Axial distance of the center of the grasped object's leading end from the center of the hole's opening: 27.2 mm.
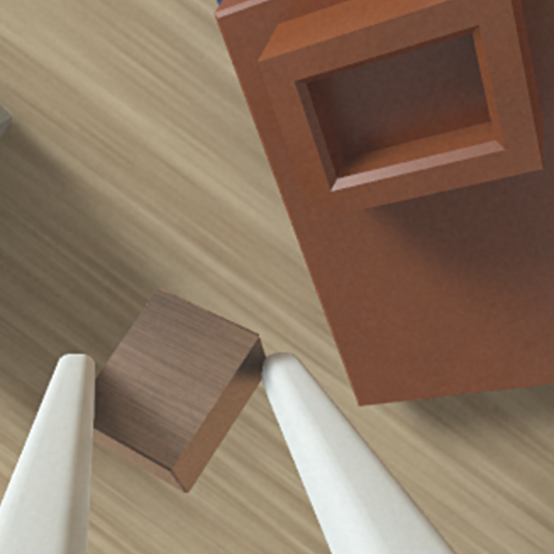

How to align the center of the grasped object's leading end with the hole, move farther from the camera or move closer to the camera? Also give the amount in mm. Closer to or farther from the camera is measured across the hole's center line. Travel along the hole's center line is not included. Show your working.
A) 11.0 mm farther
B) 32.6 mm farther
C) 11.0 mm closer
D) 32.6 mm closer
Leading end at (215, 326), hole at (398, 115)
Gap along the axis ≈ 27.2 mm
Pushed straight in, it lands at (251, 242)
Its miss has a component of 165.7 px farther from the camera
Scale that way ≈ 5.09 px/mm
Offset = 165.7 / 5.09 = 32.6 mm
So: D
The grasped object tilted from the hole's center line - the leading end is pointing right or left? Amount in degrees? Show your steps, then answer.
Leading end at (215, 326)
20 mm back along its center line: (151, 421)
If it were straight, that would be at (182, 402)
The difference has a component of 27.3 px left
At about 6.19 px/mm, that's 27.3 / 6.19 = 4.4 mm
Its rear end leans asin(4.4 / 20) = 13° that way, so its leading end points right
So: right, 13 deg
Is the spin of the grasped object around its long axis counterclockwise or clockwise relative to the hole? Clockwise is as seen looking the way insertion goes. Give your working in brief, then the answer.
Across its leading end, its midline runs from (169, 304) to (263, 349)
Matched to the hole, that would run from (176, 315) to (257, 338)
So it's rolled about 21° clockwise
So: clockwise
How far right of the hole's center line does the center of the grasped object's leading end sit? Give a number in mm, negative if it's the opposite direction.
-17.0
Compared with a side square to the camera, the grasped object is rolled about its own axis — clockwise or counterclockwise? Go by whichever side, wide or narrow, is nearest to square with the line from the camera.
counterclockwise
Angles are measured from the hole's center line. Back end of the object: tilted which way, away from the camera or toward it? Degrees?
Away from the camera, 31°
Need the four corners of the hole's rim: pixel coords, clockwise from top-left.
(304, 86), (471, 36), (495, 144), (336, 182)
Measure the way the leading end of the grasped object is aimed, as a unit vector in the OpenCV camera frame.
[0.55, -0.81, 0.20]
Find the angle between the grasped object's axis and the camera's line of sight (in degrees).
72 deg
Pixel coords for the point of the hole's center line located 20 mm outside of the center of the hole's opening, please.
(383, 173)
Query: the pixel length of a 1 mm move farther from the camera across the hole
6.0
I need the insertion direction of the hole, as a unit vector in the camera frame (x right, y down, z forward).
[0.30, -0.66, 0.69]
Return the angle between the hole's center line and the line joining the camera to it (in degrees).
25 deg
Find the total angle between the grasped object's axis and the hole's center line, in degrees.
33 deg
